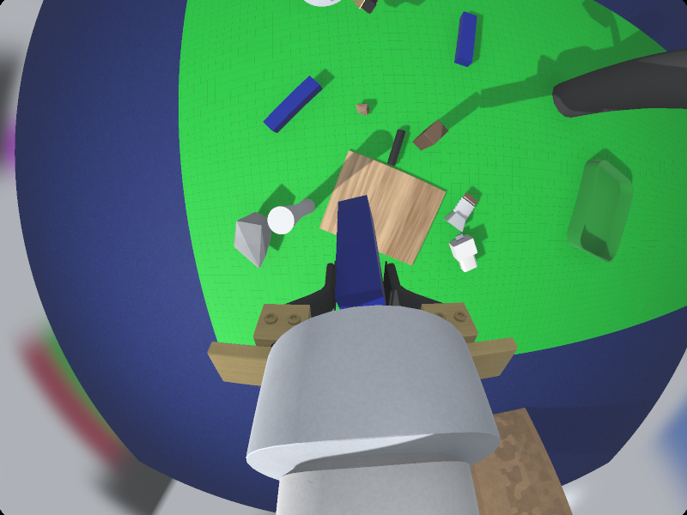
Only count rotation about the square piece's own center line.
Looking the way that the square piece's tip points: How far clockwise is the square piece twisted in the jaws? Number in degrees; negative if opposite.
-15.4
